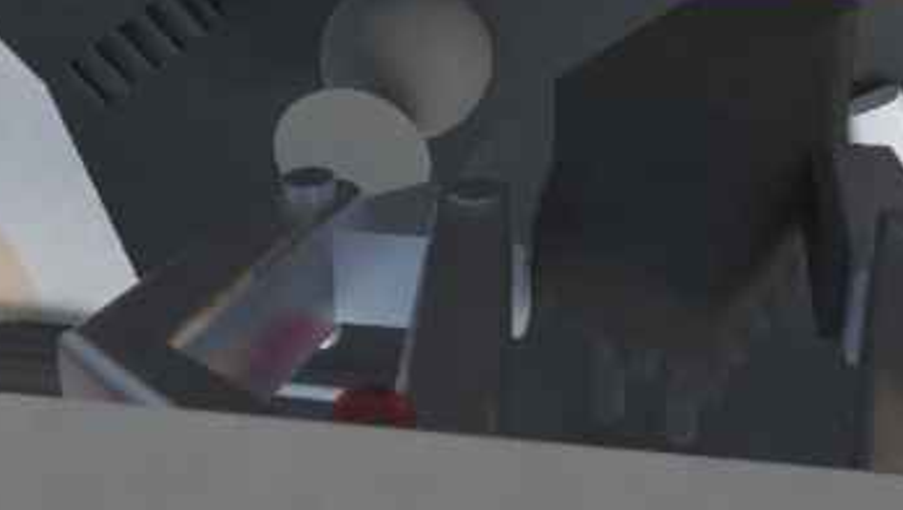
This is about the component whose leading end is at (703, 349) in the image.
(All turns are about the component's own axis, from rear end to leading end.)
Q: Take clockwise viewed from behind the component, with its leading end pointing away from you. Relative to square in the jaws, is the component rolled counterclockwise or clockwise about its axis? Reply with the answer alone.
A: clockwise
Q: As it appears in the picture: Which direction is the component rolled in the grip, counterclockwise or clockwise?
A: clockwise
